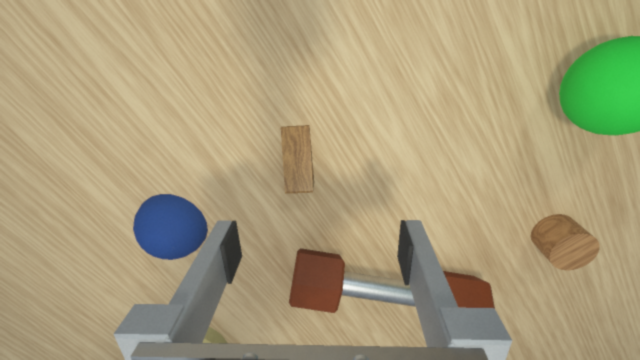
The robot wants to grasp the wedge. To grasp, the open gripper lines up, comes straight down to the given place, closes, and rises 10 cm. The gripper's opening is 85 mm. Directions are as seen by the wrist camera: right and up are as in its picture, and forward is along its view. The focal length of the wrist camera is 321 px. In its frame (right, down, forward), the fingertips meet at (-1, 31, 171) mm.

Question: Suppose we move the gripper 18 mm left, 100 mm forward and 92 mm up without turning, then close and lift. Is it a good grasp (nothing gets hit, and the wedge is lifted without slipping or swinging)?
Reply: No

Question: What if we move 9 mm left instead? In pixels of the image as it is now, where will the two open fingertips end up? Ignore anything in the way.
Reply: (222, 238) and (381, 238)

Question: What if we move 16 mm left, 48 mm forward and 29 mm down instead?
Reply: (234, 267) and (358, 268)
